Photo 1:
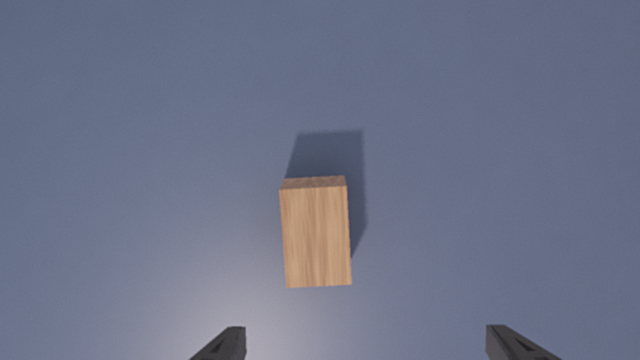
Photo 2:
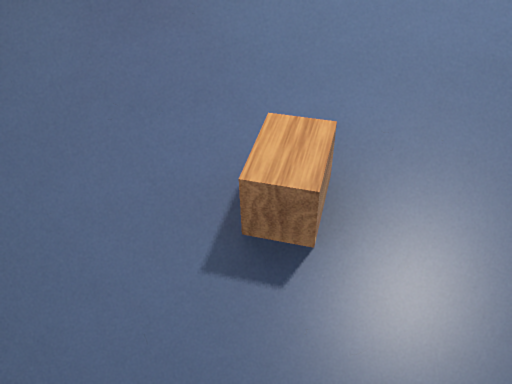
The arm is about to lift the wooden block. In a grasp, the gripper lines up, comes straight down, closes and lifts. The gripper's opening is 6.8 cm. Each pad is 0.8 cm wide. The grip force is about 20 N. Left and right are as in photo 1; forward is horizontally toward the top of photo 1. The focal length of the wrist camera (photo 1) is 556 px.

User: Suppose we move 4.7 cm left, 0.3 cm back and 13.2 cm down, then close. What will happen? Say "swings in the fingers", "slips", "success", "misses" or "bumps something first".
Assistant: bumps something first
